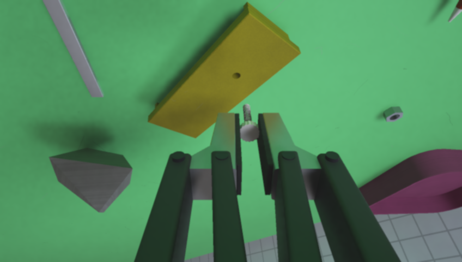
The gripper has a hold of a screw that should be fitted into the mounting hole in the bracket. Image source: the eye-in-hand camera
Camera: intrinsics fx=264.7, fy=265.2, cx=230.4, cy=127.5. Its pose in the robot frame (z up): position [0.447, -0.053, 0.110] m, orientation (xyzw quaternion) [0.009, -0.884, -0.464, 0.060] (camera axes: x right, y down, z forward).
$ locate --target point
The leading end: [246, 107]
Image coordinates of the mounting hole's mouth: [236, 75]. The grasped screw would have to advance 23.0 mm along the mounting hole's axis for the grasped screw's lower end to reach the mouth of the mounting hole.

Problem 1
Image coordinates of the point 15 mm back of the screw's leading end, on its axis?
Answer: [247, 120]
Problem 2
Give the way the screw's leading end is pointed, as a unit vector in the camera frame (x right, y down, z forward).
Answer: [0.00, -0.52, 0.86]
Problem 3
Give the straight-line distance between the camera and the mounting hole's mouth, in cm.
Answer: 15.8 cm
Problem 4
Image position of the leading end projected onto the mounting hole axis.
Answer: [241, 106]
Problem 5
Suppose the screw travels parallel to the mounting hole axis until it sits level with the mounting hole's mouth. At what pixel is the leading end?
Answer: [241, 76]
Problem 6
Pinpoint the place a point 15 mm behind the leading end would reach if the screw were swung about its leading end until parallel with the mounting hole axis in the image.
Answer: [250, 130]
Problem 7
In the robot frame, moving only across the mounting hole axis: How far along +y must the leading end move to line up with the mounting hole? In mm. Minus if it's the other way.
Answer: -1
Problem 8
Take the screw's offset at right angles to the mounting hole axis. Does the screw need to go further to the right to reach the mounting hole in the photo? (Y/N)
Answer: N
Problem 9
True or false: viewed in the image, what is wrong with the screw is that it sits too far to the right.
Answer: True
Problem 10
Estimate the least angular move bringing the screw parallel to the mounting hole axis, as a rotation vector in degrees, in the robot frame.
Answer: [-24, -7, 0]
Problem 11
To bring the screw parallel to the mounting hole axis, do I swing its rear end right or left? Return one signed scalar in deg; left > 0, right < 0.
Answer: -2
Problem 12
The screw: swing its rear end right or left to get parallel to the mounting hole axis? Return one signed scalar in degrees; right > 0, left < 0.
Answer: 2
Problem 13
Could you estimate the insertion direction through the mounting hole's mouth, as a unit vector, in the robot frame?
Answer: [0.00, 0.00, -1.00]
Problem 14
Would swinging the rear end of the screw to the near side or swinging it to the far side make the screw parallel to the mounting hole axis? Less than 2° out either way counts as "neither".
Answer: Far side
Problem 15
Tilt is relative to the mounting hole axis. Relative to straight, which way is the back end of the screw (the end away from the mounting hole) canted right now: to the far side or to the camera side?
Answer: Camera side
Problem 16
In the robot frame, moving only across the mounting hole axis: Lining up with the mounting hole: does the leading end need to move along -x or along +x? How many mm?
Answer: 3 mm +x
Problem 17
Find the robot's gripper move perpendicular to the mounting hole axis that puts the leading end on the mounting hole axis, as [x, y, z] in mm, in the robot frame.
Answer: [3.0, -0.6, 0.0]
